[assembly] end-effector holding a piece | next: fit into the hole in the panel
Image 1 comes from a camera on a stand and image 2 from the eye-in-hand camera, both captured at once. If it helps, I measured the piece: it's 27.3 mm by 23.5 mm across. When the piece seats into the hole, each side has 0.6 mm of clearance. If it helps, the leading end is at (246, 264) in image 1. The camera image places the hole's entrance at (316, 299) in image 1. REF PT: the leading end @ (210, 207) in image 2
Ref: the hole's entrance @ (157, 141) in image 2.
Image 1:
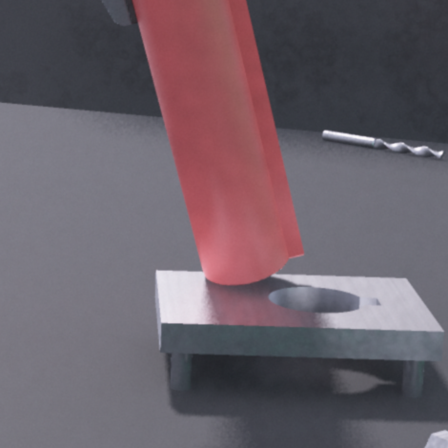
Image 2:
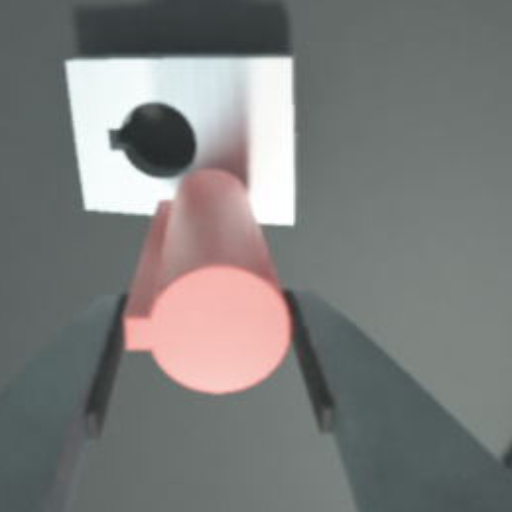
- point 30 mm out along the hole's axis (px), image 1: (323, 184)
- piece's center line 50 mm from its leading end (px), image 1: (204, 93)
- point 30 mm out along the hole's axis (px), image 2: (118, 180)
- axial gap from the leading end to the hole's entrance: 4 mm
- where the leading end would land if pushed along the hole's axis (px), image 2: (214, 201)
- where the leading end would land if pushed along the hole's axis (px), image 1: (245, 278)

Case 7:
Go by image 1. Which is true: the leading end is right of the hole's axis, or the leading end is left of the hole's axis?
left

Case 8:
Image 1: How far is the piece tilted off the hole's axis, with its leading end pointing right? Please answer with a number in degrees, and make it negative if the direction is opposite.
+15

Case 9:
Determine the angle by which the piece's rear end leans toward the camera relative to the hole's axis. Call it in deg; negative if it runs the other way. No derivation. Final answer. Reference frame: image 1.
+14

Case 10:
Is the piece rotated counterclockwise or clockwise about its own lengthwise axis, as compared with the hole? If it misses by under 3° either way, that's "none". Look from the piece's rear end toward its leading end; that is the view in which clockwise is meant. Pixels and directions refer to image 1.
none

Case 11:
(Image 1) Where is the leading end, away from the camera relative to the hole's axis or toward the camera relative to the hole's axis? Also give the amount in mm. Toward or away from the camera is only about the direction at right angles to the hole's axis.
away, 17 mm
